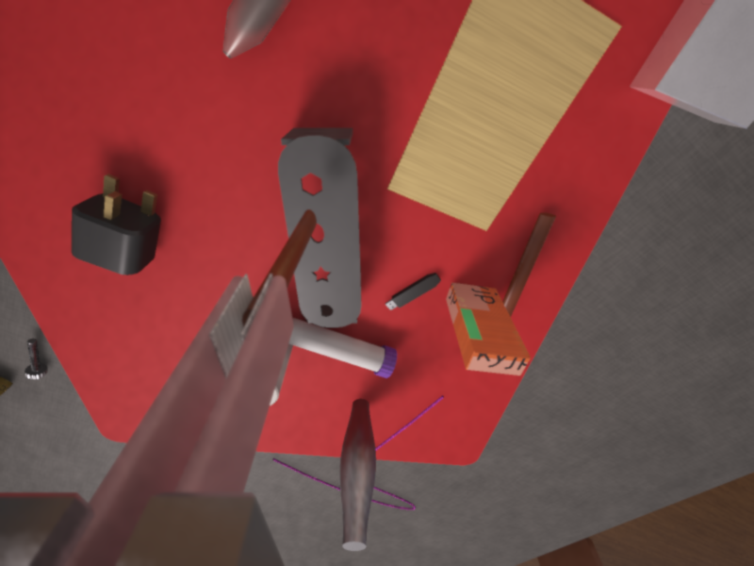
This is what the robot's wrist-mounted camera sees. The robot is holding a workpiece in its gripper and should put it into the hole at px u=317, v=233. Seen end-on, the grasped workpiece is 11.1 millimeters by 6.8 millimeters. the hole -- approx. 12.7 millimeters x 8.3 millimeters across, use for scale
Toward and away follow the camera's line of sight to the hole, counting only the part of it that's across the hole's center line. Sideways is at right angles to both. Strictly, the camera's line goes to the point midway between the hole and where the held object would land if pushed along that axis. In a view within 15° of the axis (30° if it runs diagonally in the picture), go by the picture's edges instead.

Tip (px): (309, 220)
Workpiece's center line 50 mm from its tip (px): (285, 265)
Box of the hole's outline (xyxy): [309, 223, 324, 243]
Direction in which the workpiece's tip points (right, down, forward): [0.01, -0.50, 0.86]
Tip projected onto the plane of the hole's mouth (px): (315, 205)
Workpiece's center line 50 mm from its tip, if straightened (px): (288, 272)
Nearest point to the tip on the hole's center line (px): (311, 250)
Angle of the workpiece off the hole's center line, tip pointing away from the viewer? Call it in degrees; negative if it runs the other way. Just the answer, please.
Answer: 3
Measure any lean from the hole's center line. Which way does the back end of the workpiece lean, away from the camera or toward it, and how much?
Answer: Toward the camera, 3 degrees.
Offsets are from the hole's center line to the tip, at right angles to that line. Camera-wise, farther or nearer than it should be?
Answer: Nearer
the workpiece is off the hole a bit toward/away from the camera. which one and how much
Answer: toward, 16.3 mm
